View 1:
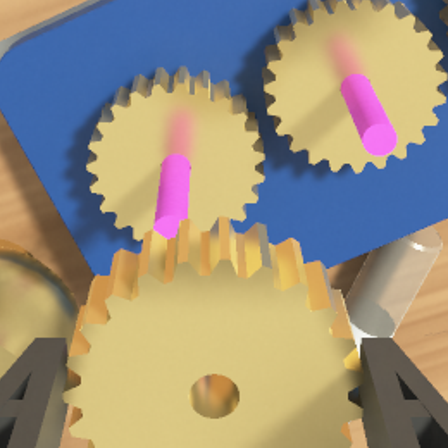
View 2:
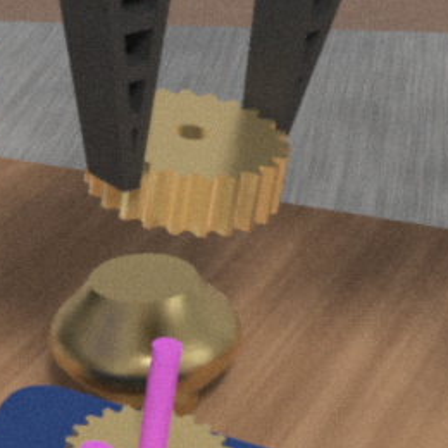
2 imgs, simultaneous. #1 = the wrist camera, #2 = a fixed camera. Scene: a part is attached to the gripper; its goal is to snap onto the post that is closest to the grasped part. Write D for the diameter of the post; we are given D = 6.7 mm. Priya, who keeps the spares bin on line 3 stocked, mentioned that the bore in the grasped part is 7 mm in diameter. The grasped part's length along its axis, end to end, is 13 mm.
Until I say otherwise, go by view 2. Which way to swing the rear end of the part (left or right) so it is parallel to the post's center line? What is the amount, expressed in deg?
left, 1°
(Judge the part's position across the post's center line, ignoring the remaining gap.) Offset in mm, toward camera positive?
10 mm
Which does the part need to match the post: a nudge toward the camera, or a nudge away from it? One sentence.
It needs a nudge away from the camera.
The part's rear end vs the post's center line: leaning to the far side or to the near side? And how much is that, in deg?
near side, 1°
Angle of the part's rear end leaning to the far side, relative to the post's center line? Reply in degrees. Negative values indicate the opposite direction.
-1
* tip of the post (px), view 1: (170, 230)
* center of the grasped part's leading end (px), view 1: (213, 342)
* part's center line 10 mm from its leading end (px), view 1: (214, 383)
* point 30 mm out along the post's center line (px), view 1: (162, 315)
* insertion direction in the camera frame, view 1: [0.00, -0.27, 0.96]
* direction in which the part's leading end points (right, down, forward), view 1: [-0.01, -0.25, 0.97]
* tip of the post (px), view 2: (167, 345)
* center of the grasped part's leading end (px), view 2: (182, 187)
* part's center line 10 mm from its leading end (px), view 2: (189, 144)
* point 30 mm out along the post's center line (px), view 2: (184, 230)
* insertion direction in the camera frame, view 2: [-0.14, 0.87, 0.48]
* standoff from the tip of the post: 45 mm
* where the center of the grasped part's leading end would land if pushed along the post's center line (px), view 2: (156, 367)
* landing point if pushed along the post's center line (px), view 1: (213, 208)
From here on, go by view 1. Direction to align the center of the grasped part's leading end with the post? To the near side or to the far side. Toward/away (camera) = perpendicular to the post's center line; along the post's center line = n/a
far side
